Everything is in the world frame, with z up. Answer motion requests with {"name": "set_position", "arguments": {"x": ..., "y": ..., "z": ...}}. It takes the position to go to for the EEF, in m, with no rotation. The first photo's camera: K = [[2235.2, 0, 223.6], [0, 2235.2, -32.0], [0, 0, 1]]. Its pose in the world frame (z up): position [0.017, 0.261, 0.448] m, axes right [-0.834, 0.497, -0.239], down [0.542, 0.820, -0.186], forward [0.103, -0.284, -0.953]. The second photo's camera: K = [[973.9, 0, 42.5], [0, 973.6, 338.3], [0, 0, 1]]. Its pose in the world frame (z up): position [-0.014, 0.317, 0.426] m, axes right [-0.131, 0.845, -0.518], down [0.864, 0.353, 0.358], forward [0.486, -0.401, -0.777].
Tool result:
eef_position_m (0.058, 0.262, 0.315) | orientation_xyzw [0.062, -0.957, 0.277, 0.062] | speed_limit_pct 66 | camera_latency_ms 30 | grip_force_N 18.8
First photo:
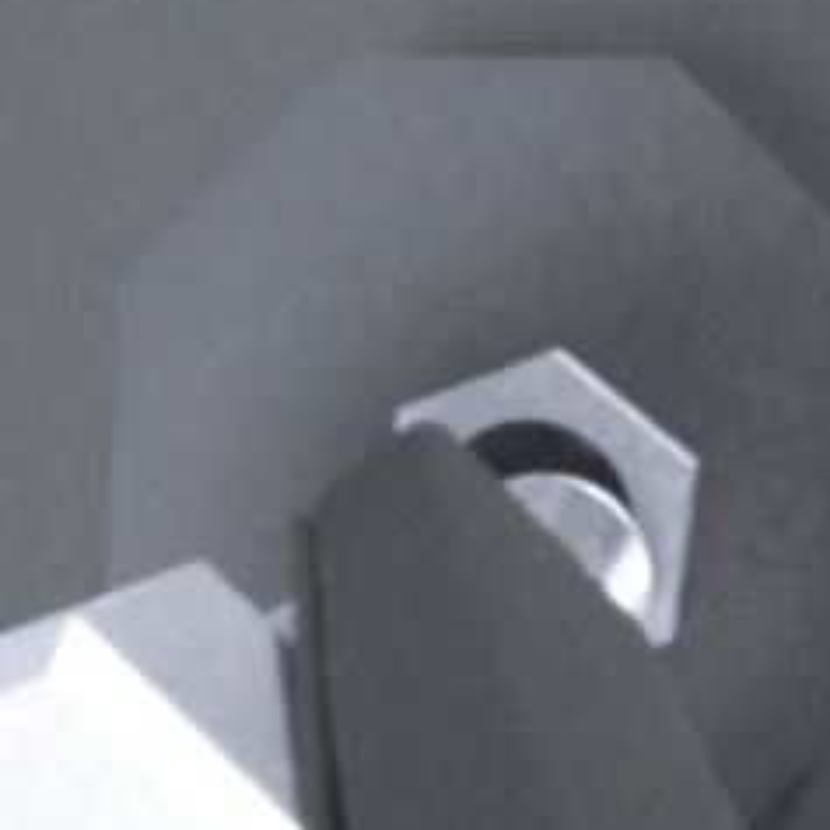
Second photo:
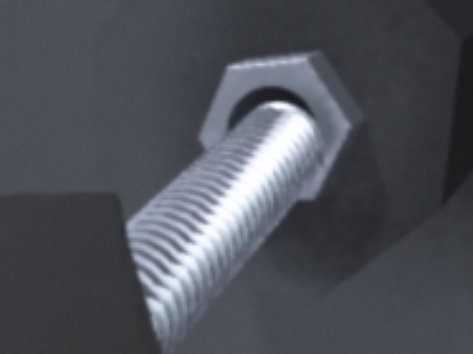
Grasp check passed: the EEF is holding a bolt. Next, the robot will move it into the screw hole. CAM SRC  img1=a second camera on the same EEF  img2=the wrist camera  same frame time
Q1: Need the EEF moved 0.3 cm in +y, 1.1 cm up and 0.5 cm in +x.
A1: {"name": "set_position", "arguments": {"x": 0.063, "y": 0.265, "z": 0.326}}
